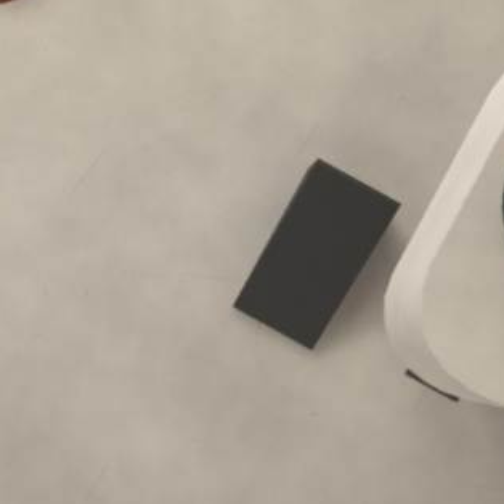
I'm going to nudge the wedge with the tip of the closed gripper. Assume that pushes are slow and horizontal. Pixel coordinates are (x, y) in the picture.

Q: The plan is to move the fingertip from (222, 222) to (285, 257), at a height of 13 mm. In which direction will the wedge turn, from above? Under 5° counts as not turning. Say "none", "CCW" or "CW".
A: CCW

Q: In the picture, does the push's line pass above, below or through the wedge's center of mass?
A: Below it

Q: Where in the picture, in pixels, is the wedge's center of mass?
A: (323, 237)

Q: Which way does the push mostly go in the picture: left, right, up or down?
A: right
